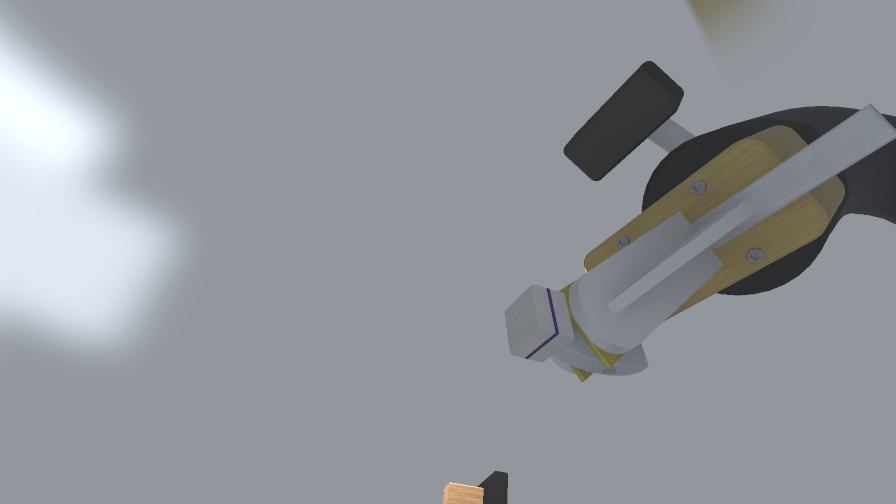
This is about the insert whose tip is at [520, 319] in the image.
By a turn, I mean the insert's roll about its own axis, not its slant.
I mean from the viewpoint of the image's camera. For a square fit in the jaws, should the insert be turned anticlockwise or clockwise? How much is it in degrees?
4° clockwise
